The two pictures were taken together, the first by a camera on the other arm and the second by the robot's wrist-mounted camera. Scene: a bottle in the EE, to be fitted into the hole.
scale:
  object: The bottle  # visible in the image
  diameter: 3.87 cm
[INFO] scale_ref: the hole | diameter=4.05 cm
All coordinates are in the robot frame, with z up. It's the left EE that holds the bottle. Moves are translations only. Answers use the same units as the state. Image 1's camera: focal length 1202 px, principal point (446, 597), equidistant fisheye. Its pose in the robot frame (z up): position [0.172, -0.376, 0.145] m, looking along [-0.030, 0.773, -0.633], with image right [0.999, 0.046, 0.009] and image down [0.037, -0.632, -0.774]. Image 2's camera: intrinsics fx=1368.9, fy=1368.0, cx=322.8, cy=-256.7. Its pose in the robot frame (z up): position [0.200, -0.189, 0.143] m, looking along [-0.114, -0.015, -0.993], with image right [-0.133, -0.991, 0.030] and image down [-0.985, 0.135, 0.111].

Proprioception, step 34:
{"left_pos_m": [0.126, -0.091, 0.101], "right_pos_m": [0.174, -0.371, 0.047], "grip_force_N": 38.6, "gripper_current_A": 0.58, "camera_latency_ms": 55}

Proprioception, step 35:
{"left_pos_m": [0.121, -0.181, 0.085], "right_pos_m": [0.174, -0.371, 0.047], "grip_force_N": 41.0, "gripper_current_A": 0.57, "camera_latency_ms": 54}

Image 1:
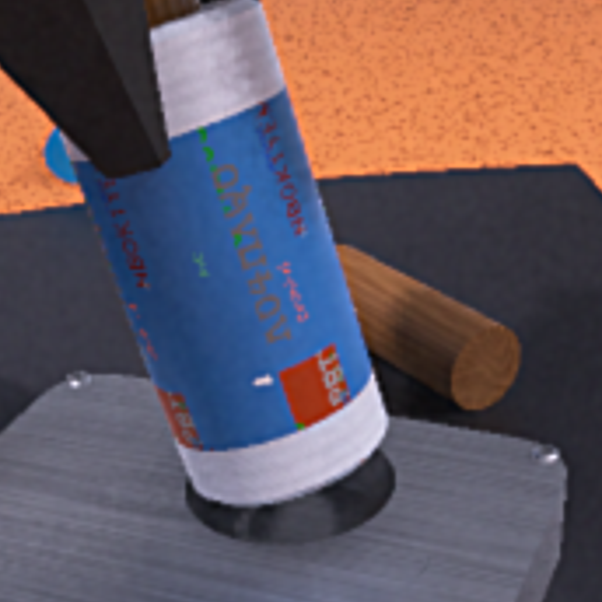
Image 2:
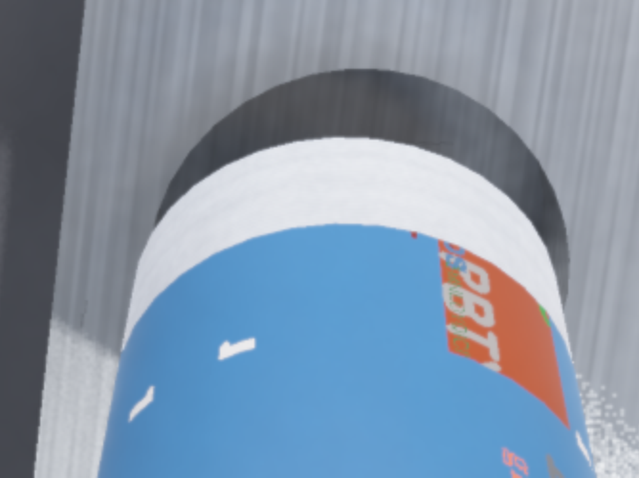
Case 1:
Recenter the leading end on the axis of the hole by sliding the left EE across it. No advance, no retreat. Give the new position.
[0.121, -0.183, 0.085]

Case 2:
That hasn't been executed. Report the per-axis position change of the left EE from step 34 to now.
[-0.005, -0.090, -0.016]

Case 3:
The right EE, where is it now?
[0.174, -0.371, 0.047]
